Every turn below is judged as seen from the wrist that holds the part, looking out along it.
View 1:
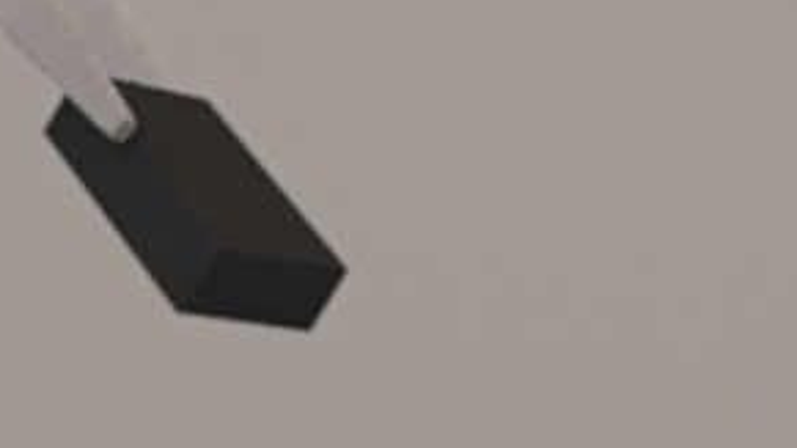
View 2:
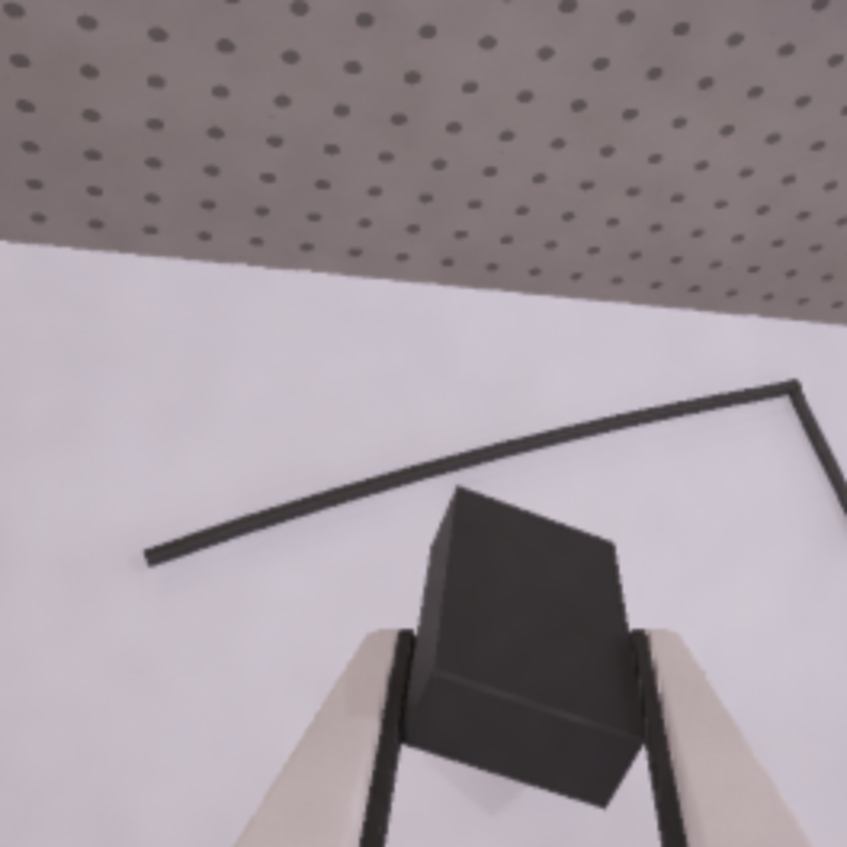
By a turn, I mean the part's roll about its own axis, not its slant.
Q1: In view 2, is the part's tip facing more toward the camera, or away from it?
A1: away
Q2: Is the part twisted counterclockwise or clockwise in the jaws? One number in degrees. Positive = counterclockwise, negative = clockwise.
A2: -23
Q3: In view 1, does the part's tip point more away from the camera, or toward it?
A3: toward
